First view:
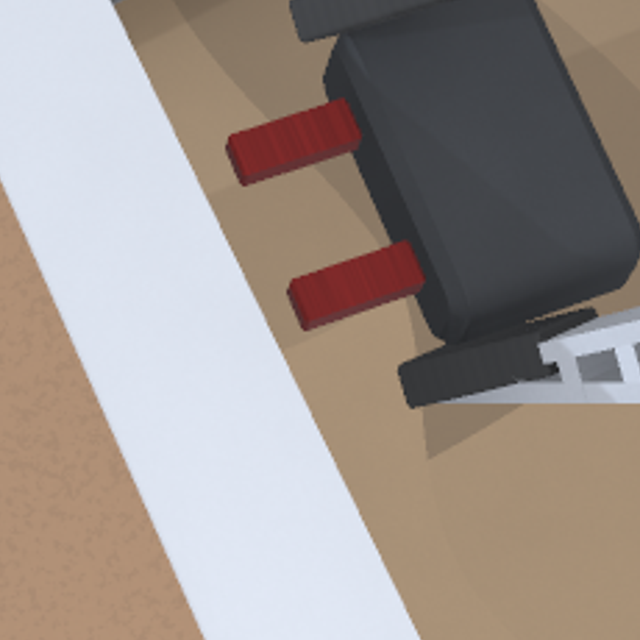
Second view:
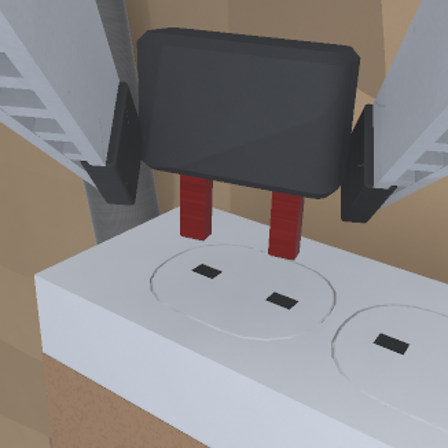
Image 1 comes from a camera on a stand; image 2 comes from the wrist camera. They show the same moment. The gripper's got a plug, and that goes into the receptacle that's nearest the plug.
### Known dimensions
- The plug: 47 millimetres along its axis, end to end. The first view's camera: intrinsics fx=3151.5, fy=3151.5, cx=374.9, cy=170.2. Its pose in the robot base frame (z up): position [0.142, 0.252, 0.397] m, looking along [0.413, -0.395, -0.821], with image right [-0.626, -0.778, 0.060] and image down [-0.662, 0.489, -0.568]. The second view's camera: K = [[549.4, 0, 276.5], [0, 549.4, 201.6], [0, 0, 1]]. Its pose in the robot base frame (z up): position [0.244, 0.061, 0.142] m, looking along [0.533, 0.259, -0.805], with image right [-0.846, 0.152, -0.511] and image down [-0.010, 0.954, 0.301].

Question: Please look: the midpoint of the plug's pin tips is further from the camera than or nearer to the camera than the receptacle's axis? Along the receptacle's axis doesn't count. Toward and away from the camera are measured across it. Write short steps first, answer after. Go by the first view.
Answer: The first view: leading end at (264, 233), receptacle at (184, 272)
The second view: leading end at (238, 245), receptacle at (243, 285)
Let g be the gap along the axis, d the offset away from the first view's camera, and s the offset downward in the first view
s ≈ -1.5 mm
In the first view it looks 11.7 mm out along the axis: 0.98 g - 0.21 d = 11.7
In the second view it looks 9.1 mm out along the axis: 0.85 g + 0.53 d - 0.01 s = 9.1
Solving: g = 11.6 mm, d = -1.5 mm
Answer: nearer

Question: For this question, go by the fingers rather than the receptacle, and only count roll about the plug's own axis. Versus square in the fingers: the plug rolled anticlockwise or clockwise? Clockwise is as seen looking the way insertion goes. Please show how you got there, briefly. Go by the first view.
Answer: Across its leading end, its midline runs from (224, 141) to (304, 327)
Square in the fingers, that would run from (230, 132) to (297, 334)
So it's rolled about 20° clockwise
Answer: clockwise

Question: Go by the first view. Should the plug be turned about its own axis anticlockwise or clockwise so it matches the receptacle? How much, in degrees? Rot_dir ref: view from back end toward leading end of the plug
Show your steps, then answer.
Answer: Across its leading end, its midline runs from (224, 141) to (304, 327)
Matched to the receptacle, that would run from (223, 153) to (306, 317)
So it's rolled about 13° anticlockwise
Answer: 13° clockwise

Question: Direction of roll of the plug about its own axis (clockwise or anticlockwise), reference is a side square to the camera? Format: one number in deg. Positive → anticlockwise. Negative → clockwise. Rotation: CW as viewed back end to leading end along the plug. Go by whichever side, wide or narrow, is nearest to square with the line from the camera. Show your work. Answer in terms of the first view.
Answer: Across its leading end, its midline runs from (224, 141) to (304, 327)
Square to the camera, that would run from (230, 133) to (297, 334)
So it's rolled about 18° clockwise
Answer: -18
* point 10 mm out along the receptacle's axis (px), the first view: (254, 248)
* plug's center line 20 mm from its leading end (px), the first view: (400, 188)
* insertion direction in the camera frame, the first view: [-0.91, 0.30, -0.27]
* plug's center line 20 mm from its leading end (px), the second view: (242, 164)
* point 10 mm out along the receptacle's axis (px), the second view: (245, 249)
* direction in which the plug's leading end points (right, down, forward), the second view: [-0.07, 0.92, 0.38]
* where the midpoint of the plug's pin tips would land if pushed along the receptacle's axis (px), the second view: (236, 288)
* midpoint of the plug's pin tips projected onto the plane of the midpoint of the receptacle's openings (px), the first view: (183, 260)
